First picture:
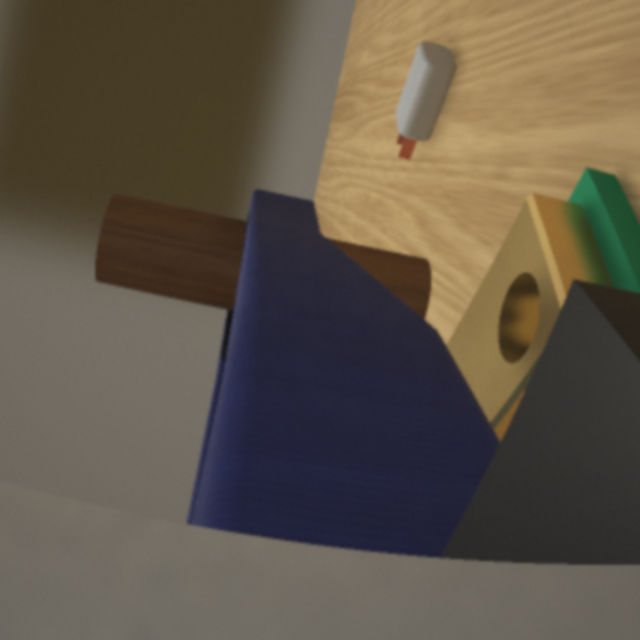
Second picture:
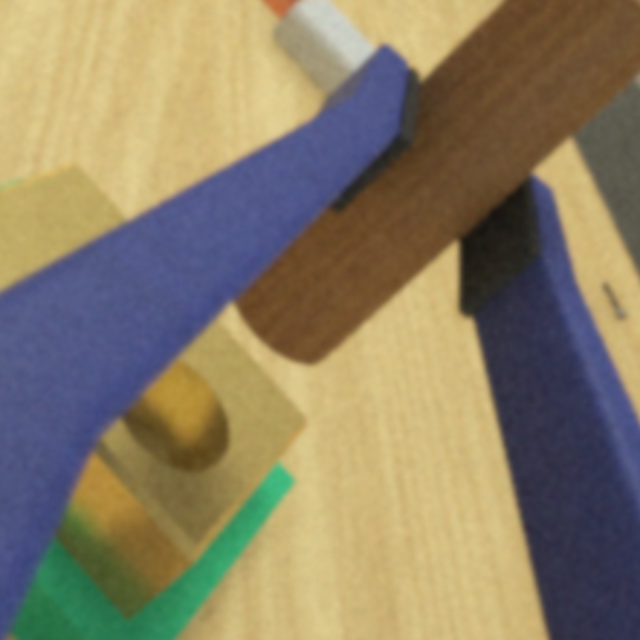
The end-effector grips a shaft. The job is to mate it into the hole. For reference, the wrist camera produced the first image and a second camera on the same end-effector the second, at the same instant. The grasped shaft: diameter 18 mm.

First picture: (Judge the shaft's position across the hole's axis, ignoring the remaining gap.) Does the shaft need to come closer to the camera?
No.
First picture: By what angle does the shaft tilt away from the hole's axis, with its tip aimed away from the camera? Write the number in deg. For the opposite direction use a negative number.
0.1
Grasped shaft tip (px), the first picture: [415, 301]
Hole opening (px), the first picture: [517, 317]
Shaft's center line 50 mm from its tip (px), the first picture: [172, 251]
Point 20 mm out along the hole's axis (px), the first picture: [432, 301]
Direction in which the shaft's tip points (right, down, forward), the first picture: [0.98, 0.21, 0.07]
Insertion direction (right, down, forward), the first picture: [0.98, 0.20, 0.07]
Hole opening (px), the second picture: [173, 409]
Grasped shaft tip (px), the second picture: [280, 309]
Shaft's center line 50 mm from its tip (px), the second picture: [547, 58]
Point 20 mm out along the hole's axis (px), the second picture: [264, 322]
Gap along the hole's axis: 23.7 mm
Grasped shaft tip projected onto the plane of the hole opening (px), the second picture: [171, 413]
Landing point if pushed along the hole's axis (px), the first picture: [519, 320]
